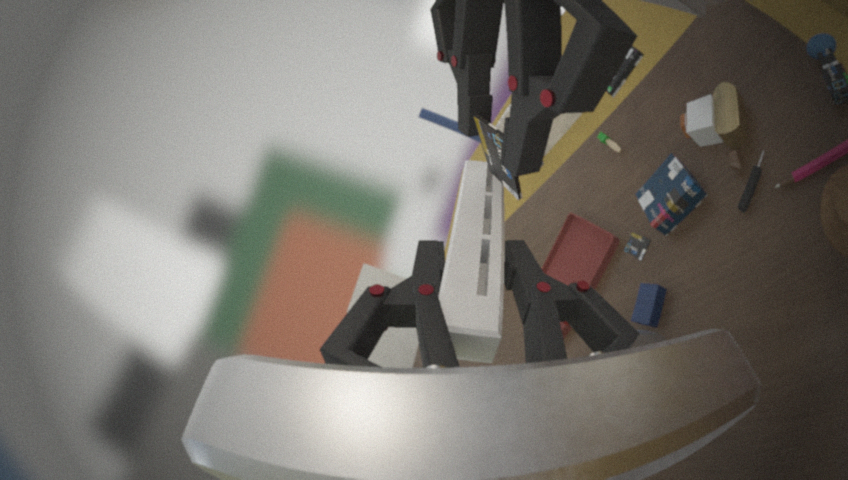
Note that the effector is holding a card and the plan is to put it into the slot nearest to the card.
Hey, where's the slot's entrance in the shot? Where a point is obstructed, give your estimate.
(489,177)

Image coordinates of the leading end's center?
(505,184)

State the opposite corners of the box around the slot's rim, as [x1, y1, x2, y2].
[485, 164, 493, 192]

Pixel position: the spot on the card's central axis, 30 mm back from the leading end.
(491,130)

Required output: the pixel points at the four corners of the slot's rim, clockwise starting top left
(487,164), (493,165), (492,192), (485,192)

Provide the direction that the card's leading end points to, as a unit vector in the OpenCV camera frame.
[0.36, 0.56, 0.75]

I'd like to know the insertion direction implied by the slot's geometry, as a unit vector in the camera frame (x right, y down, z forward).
[0.03, 0.73, 0.68]

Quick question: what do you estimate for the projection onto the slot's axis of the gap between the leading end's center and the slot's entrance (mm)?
1 mm

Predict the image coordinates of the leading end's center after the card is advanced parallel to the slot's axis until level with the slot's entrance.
(505,185)

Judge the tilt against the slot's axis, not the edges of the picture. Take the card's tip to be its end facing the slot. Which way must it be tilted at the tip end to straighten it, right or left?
left

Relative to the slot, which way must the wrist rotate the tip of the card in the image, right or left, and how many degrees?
Left, 16 degrees

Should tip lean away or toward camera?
toward

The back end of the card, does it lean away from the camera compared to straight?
No

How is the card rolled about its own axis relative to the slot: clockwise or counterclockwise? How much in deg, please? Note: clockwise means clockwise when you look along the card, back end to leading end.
counterclockwise, 32°

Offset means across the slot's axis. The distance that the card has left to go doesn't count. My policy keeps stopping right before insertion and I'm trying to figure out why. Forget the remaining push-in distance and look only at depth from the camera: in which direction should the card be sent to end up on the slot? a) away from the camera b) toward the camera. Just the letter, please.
a
